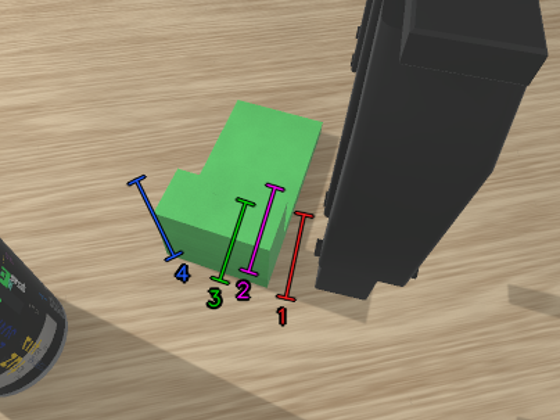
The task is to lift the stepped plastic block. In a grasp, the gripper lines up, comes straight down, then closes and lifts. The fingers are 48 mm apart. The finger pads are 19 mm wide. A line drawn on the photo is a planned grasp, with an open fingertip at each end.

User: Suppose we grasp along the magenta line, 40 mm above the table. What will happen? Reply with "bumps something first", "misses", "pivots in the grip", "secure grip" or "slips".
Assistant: secure grip
